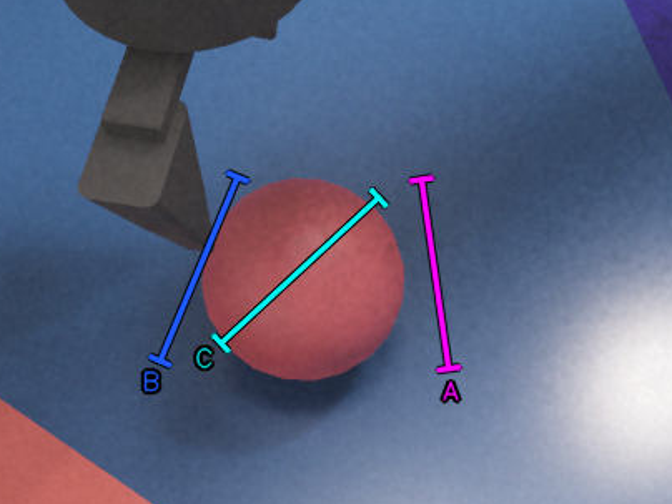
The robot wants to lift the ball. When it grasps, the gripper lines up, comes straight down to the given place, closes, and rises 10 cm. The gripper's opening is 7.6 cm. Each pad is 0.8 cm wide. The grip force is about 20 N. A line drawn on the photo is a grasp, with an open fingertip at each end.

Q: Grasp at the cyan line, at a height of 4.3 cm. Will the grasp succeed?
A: Yes.
